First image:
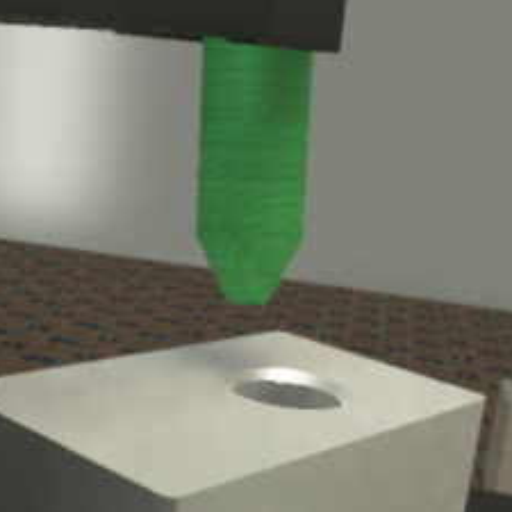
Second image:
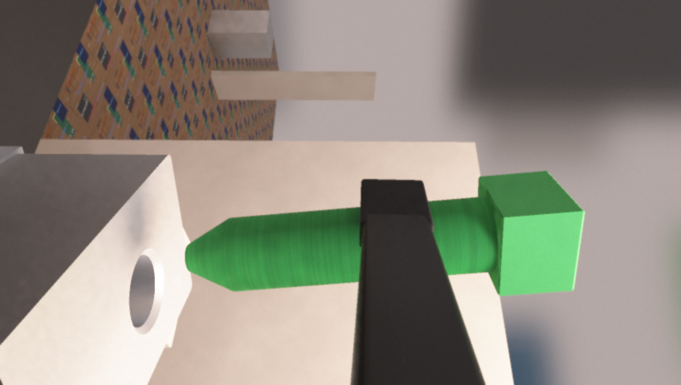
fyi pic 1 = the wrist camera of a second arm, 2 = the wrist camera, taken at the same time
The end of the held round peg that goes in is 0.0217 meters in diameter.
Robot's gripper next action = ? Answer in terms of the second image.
Swing the held round peg's rear end 4.9° toward the bottom of the picture and 3.2° to the far side, pivoting on its tip. Shift the held round peg 10.0 mm toward the bottom of the picture and 8.2 mm to the far side. Then push it straight in.
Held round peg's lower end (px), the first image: (246, 301)
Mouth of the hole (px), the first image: (287, 387)
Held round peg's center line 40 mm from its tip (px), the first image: (255, 101)
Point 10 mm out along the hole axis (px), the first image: (294, 339)
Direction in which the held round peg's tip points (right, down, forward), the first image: [-0.04, 0.98, 0.17]
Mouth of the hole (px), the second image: (147, 290)
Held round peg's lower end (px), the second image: (189, 257)
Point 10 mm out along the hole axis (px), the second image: (180, 291)
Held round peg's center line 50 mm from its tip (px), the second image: (358, 244)
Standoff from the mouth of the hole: 15.0 mm
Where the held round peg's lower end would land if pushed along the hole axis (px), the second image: (139, 257)
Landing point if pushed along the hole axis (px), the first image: (238, 370)
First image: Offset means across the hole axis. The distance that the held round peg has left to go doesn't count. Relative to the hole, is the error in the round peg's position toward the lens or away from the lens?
Away from the lens
